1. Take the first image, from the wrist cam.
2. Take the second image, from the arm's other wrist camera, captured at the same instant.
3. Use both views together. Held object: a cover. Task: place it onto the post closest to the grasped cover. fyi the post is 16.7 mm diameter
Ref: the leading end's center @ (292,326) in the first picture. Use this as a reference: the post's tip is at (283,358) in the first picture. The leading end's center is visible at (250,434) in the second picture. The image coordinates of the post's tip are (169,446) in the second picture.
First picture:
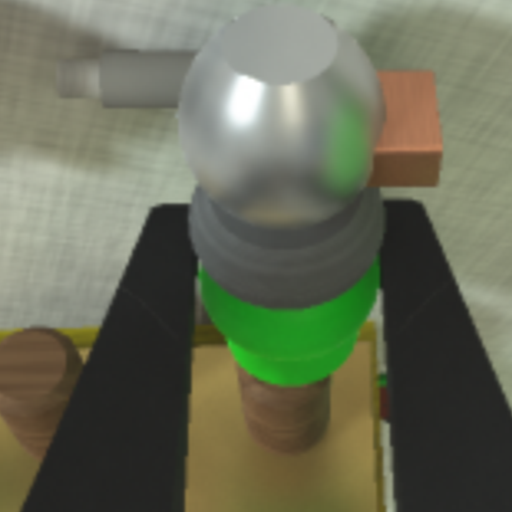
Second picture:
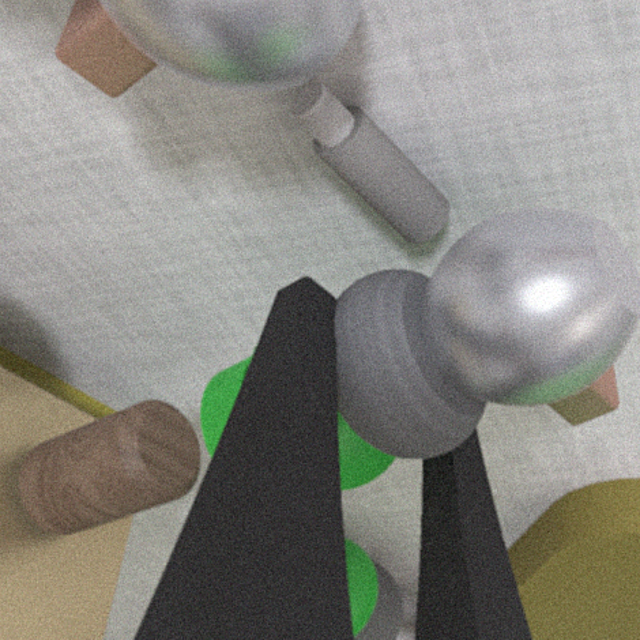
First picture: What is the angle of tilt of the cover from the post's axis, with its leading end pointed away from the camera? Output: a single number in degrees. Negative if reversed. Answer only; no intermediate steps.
-5
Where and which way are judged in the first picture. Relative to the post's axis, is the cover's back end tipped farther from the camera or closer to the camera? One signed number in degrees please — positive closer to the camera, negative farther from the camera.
-5
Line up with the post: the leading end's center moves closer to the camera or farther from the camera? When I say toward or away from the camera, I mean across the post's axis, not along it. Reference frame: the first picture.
Farther
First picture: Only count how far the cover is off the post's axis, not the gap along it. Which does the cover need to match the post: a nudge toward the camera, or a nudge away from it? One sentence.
It needs a nudge away from the camera.
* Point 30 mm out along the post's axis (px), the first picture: (278,277)
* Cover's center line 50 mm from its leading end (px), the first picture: (283,119)
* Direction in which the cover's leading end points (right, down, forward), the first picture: [-0.03, 0.63, 0.78]
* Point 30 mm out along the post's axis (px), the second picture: (311,394)
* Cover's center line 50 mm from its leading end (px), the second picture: (531,306)
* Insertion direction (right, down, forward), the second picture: [-0.82, 0.31, 0.48]
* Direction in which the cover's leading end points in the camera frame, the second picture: [-0.82, 0.38, 0.43]
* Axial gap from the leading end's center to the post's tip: 16 mm
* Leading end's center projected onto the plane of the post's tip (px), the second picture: (176,461)
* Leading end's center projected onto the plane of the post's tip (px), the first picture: (294,367)
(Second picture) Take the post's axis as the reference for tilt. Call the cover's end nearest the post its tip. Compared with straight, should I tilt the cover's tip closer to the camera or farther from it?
Farther from the camera.
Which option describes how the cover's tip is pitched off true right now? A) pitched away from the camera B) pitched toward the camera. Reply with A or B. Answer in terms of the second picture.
B
